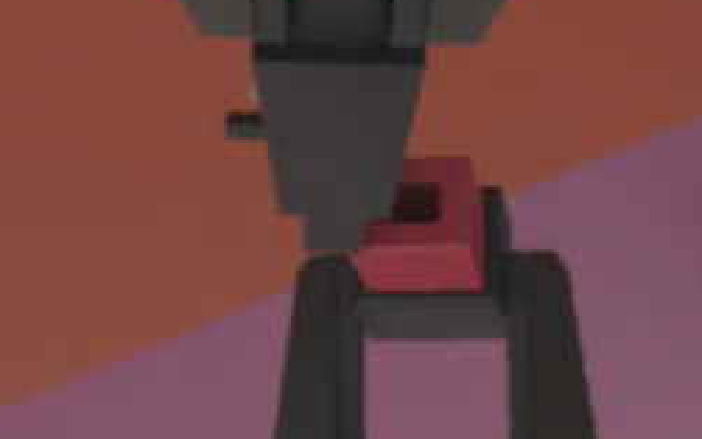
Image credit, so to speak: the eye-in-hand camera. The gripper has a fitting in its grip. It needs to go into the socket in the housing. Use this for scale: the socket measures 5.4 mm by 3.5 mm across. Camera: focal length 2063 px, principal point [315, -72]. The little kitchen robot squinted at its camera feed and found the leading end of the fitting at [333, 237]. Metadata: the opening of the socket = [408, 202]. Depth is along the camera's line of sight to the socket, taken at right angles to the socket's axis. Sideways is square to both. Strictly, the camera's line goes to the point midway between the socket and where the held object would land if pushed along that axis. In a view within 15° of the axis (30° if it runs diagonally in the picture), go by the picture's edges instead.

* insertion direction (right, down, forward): [0.17, 0.43, 0.89]
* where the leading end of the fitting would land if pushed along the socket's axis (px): [334, 239]
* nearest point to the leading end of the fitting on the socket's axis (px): [407, 200]
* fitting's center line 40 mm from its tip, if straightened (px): [233, 53]
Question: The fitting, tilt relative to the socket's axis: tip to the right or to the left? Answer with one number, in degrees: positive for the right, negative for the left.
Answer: -9
